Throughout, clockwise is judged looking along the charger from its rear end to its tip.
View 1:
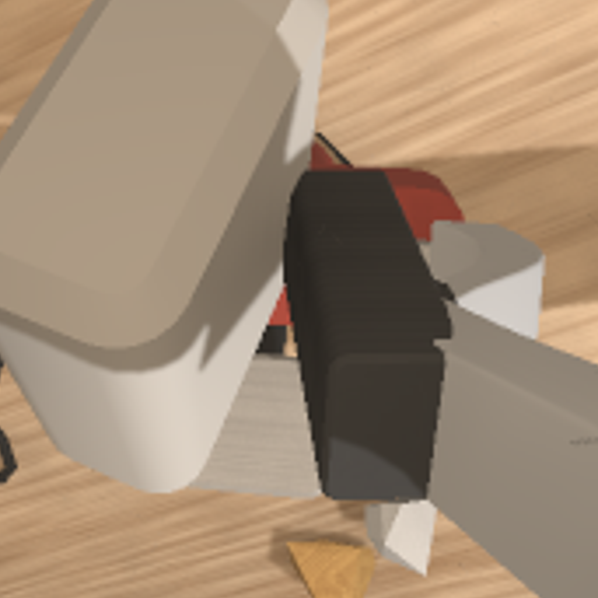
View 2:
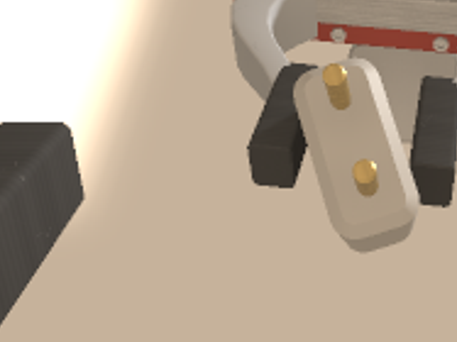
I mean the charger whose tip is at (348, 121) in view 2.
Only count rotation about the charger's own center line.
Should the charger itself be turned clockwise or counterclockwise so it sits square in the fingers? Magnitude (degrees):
Counterclockwise, 25 degrees
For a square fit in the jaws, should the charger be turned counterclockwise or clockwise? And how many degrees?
Counterclockwise, 25 degrees
